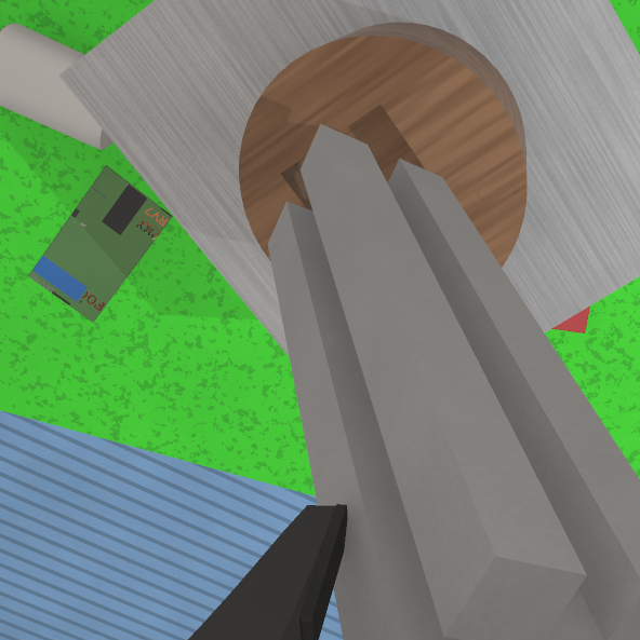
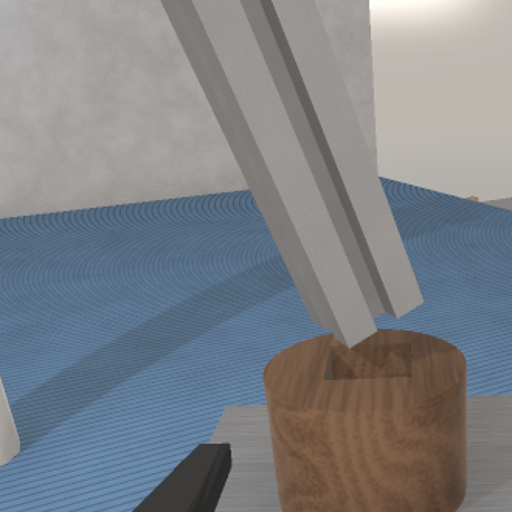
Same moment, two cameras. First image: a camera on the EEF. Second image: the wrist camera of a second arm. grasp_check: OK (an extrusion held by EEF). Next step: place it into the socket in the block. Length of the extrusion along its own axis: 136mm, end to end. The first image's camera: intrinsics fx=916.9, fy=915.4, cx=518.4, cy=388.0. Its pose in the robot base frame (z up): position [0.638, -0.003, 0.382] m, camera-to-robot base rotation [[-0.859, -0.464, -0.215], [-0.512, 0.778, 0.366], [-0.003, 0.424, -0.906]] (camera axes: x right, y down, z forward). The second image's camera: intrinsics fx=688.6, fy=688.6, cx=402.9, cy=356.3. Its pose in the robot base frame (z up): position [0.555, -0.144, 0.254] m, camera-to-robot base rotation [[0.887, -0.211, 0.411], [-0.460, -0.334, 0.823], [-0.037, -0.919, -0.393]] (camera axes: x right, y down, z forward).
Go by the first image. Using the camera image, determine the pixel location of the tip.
(355, 210)
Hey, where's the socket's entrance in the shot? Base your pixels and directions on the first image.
(367, 192)
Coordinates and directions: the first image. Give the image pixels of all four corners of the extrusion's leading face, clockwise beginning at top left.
(320, 123), (442, 177), (387, 287), (267, 244)
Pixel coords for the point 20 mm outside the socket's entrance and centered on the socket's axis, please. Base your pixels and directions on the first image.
(354, 212)
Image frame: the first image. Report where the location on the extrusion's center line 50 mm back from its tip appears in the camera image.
(397, 313)
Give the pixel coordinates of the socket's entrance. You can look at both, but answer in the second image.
(369, 360)
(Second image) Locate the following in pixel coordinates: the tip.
(366, 311)
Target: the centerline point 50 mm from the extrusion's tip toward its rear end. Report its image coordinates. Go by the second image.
(309, 177)
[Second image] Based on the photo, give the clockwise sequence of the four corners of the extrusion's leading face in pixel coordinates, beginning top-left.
(312, 321), (381, 280), (424, 302), (349, 348)
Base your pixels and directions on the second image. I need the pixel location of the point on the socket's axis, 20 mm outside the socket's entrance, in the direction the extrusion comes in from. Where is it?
(366, 306)
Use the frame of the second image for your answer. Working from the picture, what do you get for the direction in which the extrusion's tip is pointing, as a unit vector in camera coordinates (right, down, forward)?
[0.32, 0.79, 0.53]
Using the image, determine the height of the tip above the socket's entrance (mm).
18.2 mm
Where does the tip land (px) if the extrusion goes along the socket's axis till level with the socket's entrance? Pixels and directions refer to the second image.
(369, 360)
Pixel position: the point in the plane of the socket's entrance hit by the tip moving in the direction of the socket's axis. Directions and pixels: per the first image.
(368, 192)
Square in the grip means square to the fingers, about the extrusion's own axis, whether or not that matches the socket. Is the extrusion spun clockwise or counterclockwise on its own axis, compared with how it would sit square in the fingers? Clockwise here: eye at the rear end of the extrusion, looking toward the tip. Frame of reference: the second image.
Clockwise
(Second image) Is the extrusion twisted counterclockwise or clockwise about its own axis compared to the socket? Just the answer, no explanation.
Counterclockwise
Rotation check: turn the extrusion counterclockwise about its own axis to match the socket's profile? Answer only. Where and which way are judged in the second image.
No
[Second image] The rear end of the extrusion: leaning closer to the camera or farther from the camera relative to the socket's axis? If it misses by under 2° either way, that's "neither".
Closer
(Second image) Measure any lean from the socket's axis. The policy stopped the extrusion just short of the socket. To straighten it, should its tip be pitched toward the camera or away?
Its tip should be pitched toward the camera.
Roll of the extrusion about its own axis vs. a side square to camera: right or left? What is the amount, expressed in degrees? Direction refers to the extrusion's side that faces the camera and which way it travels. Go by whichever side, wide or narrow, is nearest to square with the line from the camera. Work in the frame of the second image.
Right, 18°
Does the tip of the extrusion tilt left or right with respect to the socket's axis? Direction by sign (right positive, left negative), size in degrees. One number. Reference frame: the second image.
17
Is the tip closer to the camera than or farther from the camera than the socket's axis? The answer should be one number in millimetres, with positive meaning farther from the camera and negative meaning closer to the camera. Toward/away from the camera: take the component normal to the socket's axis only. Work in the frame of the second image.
-0.1
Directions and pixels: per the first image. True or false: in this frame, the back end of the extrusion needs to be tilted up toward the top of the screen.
True
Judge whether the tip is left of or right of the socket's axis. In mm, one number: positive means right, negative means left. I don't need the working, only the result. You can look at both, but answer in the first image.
0.1
